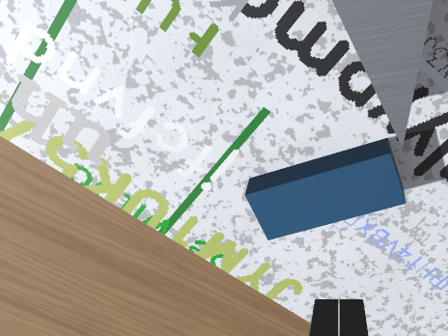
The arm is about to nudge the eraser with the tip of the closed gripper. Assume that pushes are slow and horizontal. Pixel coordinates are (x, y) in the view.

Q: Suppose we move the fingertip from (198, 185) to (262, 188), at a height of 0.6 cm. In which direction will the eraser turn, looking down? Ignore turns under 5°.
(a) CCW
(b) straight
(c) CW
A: b
